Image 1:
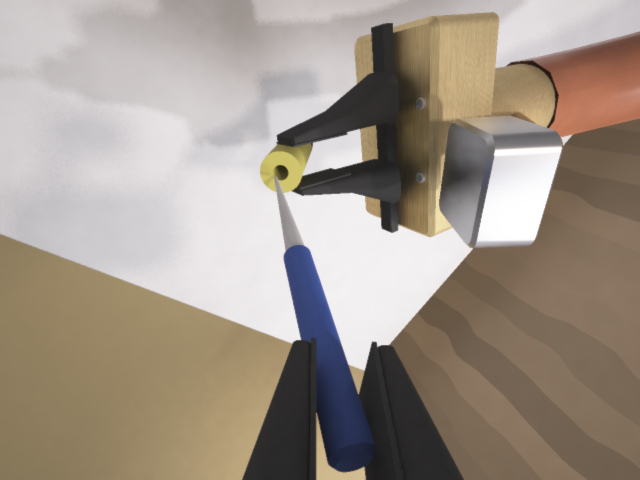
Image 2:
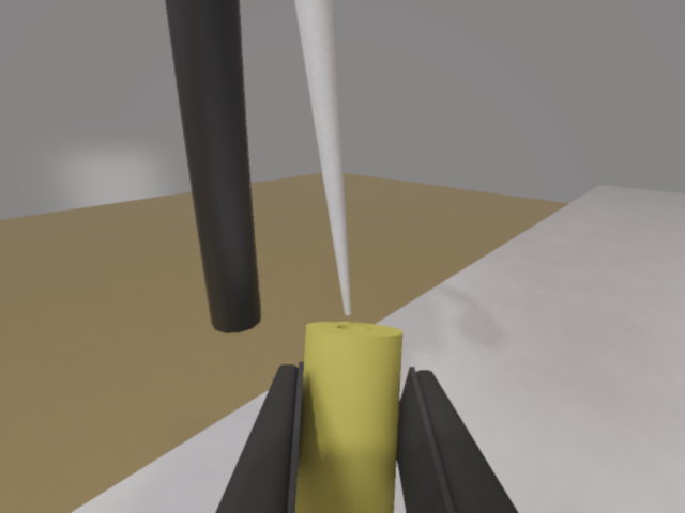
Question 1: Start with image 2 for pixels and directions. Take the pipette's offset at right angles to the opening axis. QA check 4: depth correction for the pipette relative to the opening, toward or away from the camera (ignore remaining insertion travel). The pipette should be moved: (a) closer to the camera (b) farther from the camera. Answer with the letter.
a
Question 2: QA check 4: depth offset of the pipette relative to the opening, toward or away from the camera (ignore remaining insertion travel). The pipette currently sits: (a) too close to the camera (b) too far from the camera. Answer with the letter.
b
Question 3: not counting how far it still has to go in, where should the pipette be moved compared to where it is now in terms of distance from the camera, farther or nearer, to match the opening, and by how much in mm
nearer, 1.9 mm
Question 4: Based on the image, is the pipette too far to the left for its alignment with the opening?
Yes
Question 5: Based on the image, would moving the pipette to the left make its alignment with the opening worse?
Yes
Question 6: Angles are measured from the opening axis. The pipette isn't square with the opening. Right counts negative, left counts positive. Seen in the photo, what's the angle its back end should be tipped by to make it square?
-9°
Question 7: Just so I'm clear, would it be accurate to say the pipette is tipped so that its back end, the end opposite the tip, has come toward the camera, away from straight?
Yes
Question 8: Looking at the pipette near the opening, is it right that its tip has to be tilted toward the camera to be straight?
Yes
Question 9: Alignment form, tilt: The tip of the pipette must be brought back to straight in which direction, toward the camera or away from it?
The tip must be brought back 16° toward the camera.
